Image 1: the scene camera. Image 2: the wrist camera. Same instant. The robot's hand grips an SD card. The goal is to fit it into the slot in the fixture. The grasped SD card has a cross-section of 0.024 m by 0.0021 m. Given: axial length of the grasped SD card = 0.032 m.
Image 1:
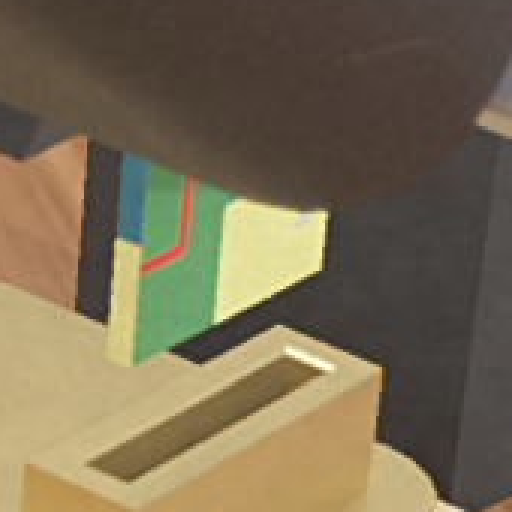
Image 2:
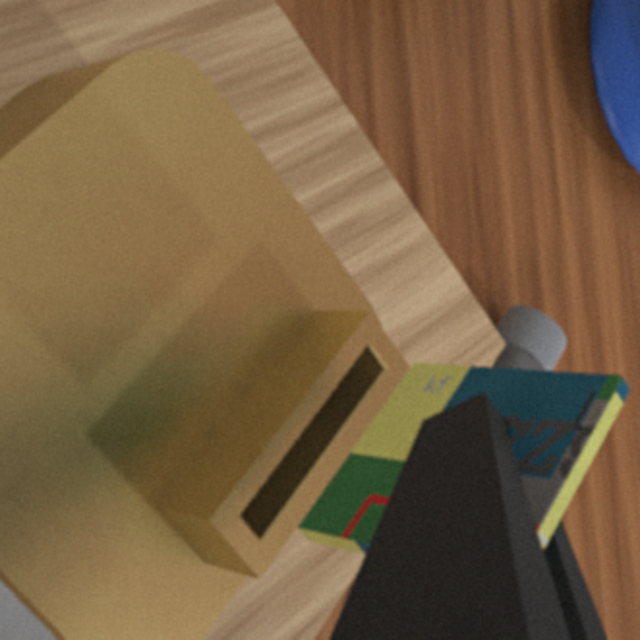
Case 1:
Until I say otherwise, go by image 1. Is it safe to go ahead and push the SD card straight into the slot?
Yes. It's lined up and straight, so slide it straight in.
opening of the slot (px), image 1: (210, 413)
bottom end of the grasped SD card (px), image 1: (217, 314)
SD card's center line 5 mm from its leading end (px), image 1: (222, 254)
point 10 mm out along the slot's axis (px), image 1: (221, 296)
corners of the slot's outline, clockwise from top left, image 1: (82, 461), (287, 349), (330, 367), (127, 481)
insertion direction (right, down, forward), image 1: [-0.16, 0.85, 0.50]
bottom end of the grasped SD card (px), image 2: (362, 446)
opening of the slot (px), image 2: (318, 437)
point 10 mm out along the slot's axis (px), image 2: (372, 444)
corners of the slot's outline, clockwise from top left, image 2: (369, 345), (386, 368), (261, 539), (241, 515)
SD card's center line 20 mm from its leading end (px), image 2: (486, 464)
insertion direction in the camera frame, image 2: [-0.70, 0.14, 0.70]
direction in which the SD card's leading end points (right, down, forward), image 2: [-0.70, 0.14, 0.70]
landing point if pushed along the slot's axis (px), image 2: (316, 440)
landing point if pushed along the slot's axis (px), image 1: (207, 414)
